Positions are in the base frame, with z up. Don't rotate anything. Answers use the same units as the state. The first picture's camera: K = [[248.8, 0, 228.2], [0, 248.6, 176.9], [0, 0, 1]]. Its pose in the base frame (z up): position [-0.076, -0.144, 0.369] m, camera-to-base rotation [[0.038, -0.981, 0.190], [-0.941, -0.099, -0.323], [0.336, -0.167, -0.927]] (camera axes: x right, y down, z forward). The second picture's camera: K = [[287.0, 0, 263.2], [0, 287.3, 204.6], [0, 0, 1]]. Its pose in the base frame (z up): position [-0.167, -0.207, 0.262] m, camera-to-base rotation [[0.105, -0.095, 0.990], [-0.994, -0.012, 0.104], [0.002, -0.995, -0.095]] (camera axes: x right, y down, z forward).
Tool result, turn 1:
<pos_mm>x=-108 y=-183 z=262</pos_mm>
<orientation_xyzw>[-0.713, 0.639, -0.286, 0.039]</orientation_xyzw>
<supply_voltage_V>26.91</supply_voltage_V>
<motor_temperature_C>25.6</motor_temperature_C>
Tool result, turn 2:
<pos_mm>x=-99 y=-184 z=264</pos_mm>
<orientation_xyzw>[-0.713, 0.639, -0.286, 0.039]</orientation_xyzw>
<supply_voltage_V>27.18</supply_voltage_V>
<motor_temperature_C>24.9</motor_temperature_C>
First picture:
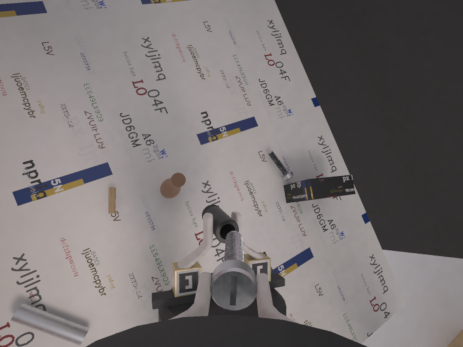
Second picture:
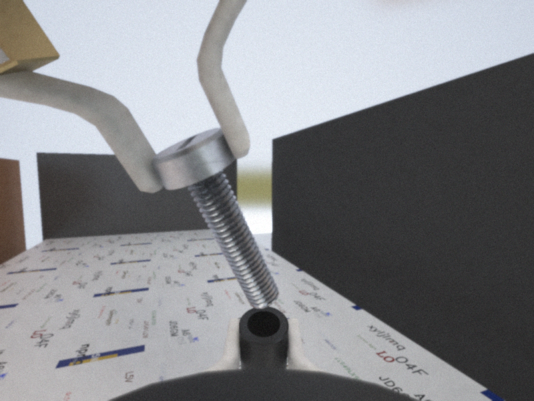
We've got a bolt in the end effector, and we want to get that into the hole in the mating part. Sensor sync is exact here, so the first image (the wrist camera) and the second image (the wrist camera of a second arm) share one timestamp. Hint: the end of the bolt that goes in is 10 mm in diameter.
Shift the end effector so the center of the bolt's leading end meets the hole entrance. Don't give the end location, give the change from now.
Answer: x=3 y=1 z=-10
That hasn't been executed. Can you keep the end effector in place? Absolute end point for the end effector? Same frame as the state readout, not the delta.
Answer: x=-99 y=-184 z=264
